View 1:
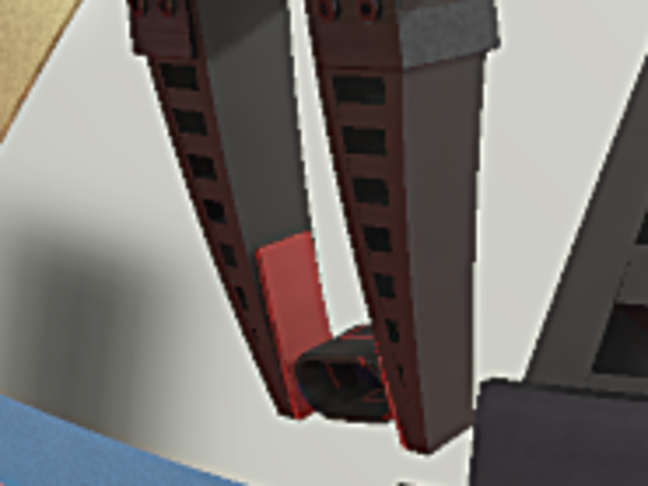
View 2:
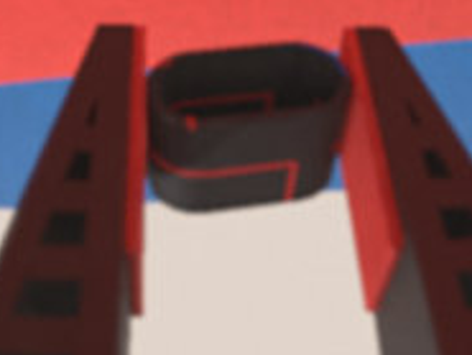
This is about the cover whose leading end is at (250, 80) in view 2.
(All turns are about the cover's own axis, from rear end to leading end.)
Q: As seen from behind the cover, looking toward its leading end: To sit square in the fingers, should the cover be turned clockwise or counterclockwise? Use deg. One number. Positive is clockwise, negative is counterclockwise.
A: -9

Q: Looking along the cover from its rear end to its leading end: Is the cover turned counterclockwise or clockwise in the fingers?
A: Clockwise

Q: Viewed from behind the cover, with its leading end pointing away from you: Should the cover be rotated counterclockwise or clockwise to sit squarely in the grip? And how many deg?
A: 9° counterclockwise
